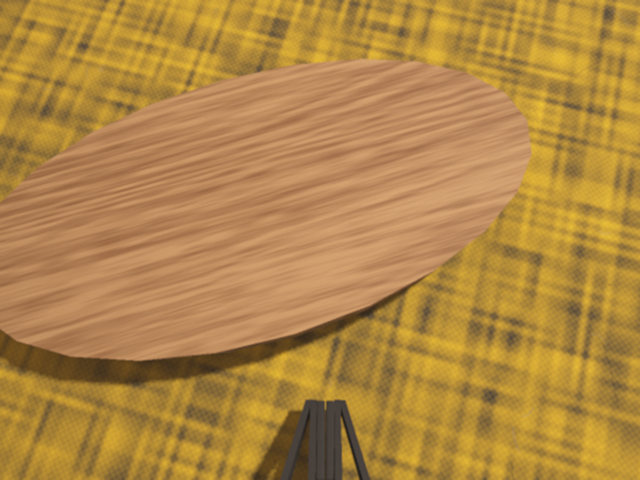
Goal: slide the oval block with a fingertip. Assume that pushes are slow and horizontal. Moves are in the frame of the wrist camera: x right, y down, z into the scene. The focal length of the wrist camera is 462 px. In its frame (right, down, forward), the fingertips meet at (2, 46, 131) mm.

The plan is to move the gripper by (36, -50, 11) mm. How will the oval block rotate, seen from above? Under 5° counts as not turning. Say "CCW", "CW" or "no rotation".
CCW

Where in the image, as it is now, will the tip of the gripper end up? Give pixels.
(440, 227)

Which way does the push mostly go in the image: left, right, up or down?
up

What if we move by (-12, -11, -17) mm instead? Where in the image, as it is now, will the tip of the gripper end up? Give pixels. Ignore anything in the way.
(276, 383)

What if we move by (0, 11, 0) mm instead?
(325, 440)
